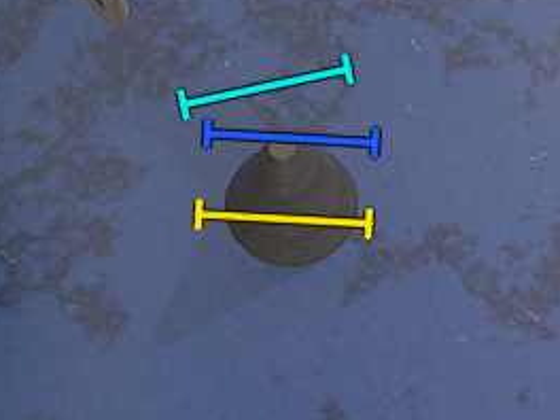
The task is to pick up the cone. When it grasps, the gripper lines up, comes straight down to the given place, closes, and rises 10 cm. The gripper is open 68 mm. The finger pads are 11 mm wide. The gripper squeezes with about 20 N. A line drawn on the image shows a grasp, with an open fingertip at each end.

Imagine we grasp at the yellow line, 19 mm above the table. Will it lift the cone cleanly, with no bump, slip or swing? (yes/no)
no
